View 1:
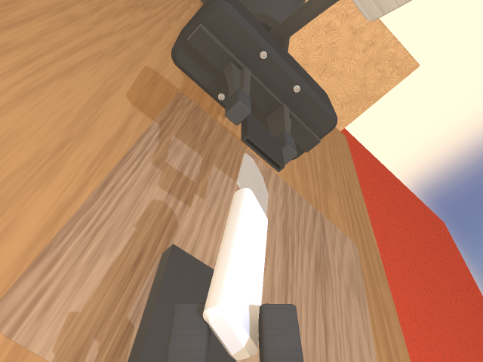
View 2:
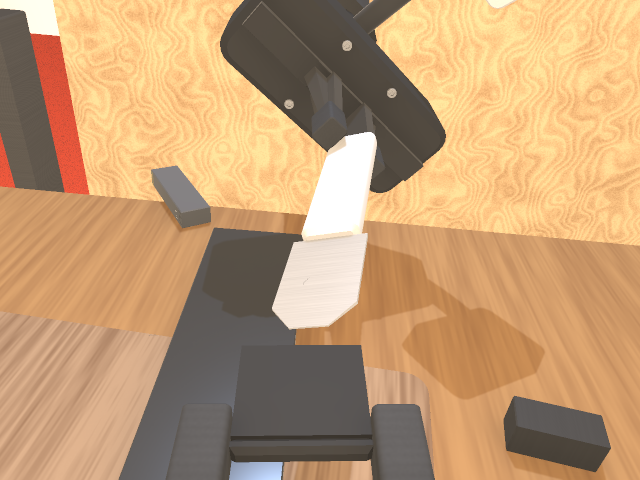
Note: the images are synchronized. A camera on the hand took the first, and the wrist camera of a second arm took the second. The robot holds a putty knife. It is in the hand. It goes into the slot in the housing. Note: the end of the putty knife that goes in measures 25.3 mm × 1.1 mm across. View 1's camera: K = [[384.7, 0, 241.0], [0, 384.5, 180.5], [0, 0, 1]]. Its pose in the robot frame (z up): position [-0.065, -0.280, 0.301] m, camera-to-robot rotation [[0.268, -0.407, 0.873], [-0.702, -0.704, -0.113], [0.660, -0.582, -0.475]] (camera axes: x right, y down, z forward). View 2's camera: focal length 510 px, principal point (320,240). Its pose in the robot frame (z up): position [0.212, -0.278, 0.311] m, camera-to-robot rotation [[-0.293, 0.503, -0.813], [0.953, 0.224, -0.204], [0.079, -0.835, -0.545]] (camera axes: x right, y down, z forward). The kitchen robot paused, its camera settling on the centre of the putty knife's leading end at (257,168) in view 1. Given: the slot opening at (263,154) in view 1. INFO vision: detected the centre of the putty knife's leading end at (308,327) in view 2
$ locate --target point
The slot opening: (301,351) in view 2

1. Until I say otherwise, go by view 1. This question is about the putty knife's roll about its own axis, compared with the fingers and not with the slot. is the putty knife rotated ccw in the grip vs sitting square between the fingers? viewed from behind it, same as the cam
yes
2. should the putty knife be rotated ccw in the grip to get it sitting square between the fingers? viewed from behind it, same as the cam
no
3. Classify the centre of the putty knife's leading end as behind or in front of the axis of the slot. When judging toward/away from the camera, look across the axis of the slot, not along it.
Behind
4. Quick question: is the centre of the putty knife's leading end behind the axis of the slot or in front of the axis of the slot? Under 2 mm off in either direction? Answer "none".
none
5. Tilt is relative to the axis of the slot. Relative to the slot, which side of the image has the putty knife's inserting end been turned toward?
Right
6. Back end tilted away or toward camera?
toward
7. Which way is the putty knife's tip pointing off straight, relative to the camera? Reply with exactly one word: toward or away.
away
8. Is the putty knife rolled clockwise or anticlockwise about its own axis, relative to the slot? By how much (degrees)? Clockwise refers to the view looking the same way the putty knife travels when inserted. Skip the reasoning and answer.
Clockwise, 18°
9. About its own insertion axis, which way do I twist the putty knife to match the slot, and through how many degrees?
Counterclockwise, through 18 degrees.
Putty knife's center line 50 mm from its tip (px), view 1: (249,219)
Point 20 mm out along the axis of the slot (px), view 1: (265,175)
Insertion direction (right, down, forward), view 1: [0.00, -0.59, 0.81]
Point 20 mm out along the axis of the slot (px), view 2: (301,296)
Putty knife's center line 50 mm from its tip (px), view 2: (334,219)
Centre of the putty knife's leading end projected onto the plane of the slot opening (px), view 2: (309,361)
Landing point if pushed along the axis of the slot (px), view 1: (256,156)
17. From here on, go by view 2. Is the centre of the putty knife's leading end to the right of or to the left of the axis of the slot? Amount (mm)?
Right, 1.8 mm
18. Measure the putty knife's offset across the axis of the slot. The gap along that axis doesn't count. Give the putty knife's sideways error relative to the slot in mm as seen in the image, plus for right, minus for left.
+1.8 mm
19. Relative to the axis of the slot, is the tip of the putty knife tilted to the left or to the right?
Left
